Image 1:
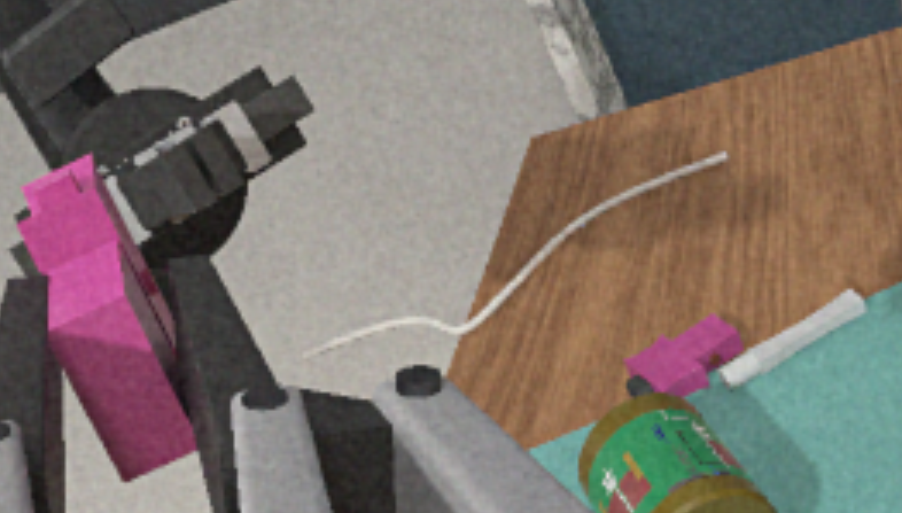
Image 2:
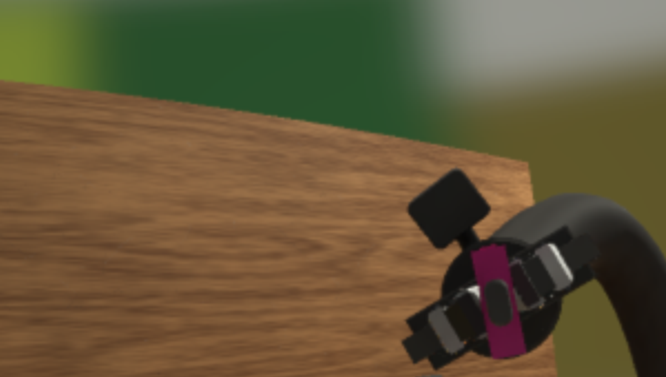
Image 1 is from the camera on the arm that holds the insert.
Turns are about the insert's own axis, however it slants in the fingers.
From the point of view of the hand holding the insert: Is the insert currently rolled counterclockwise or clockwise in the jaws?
Counterclockwise

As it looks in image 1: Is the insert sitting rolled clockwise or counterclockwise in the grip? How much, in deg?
19.1 deg counterclockwise

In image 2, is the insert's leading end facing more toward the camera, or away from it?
Toward
